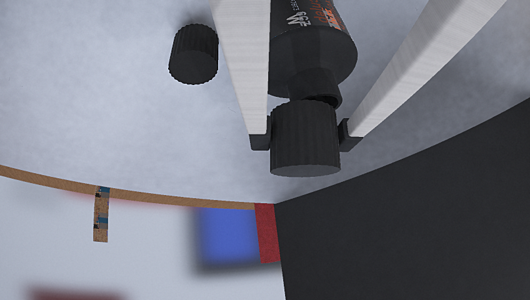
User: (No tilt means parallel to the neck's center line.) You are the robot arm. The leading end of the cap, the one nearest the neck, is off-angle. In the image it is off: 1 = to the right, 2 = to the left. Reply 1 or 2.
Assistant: 1
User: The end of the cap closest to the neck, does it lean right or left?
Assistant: It leans right.
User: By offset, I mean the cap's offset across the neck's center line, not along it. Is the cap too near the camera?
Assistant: Yes
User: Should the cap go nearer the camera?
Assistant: No
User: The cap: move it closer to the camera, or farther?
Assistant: Farther
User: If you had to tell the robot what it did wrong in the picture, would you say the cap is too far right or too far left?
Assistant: I'd say it's too far left.
